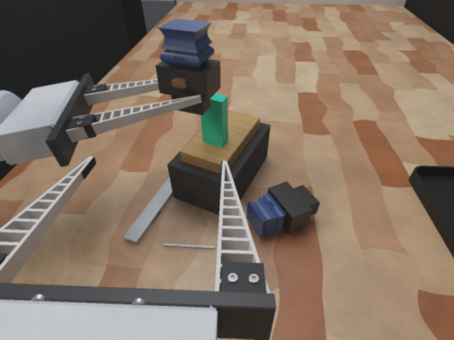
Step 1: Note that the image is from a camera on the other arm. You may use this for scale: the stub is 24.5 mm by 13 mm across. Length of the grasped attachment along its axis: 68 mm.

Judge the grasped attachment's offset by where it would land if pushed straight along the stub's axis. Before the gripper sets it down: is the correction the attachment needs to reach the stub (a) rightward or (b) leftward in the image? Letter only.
a
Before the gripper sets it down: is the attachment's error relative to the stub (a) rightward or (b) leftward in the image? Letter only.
b
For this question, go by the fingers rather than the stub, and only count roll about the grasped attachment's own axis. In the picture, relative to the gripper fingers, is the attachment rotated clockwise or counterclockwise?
It's rotated clockwise.
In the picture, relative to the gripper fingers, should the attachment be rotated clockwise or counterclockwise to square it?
It should be rotated counterclockwise.
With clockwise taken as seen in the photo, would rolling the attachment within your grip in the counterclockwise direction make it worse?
No
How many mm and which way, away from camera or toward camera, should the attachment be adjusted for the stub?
23.0 mm away from the camera.
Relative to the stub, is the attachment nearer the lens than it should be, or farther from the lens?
Nearer
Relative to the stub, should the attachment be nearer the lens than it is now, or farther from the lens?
Farther
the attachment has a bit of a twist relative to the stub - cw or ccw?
ccw
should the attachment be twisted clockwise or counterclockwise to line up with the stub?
clockwise
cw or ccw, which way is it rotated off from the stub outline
ccw
